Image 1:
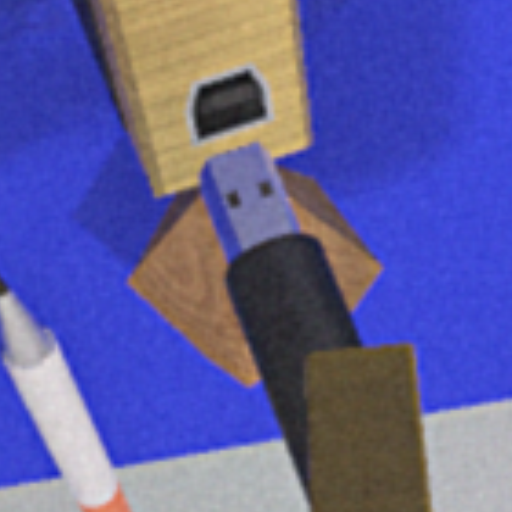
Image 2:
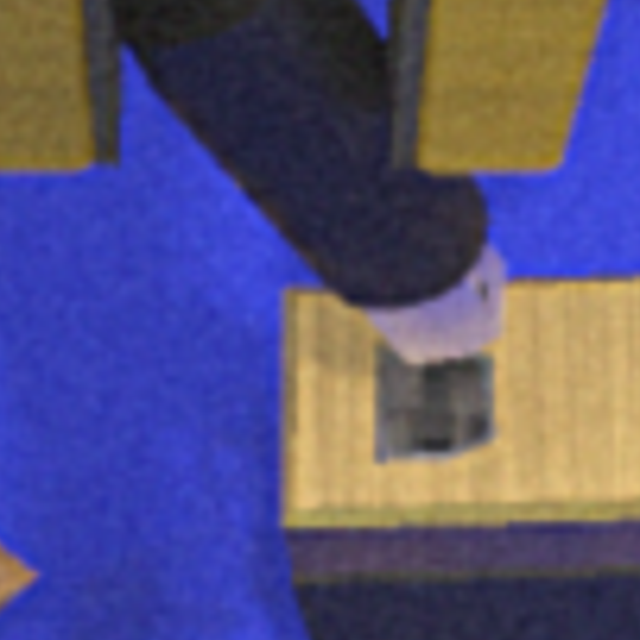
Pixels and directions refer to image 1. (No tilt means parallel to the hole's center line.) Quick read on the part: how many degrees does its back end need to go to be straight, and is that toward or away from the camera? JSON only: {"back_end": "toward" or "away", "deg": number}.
{"back_end": "toward", "deg": 15.9}

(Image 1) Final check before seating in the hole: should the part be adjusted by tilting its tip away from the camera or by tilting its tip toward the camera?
It should be adjusted by tilting its tip 15.9° away from the camera.

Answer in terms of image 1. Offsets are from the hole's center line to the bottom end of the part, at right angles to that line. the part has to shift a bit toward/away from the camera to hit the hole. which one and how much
away, 2 mm

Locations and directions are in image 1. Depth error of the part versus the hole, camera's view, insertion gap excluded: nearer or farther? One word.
nearer

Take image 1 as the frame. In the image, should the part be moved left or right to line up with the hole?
Right
